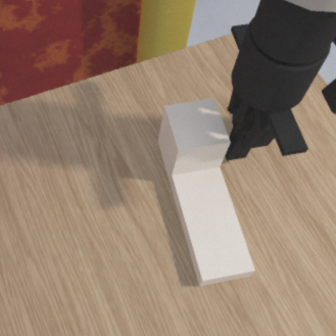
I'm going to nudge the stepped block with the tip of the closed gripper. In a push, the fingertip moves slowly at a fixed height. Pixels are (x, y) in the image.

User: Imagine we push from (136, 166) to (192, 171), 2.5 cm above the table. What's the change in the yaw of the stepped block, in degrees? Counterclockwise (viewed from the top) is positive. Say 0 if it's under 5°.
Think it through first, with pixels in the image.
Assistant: In the image, it goes mostly right.
The center of mass is at (198, 171).
The push's line passes through the center of mass.
Pushing right, through the center of mass, slides it with almost no turn.
Answer: 0
